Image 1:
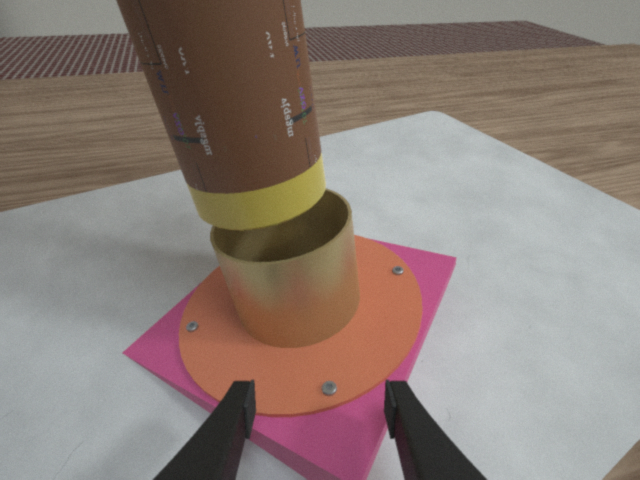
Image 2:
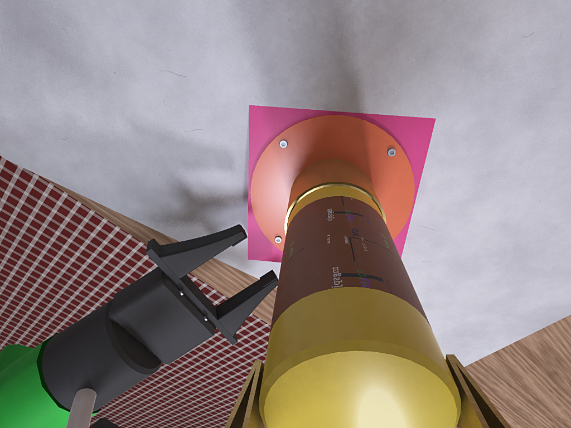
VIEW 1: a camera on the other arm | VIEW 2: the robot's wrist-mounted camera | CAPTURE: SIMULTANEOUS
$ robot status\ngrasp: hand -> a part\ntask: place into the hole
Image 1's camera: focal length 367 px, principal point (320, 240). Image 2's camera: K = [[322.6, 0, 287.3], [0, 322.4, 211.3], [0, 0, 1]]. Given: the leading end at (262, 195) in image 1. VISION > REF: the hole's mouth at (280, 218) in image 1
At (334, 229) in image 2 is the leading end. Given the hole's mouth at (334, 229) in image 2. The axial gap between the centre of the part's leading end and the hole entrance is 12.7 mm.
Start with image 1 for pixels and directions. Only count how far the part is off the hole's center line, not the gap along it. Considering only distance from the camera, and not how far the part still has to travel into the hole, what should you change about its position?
Move it closer to the camera

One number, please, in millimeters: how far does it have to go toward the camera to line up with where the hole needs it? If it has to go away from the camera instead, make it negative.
+3.3 mm

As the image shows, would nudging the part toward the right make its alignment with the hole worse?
No

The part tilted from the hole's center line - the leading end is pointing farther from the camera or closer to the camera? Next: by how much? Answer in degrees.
0°
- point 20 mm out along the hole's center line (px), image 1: (272, 182)
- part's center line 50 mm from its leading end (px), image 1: (234, 86)
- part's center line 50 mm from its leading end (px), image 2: (340, 275)
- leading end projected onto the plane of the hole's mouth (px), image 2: (333, 220)
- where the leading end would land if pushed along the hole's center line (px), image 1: (268, 218)
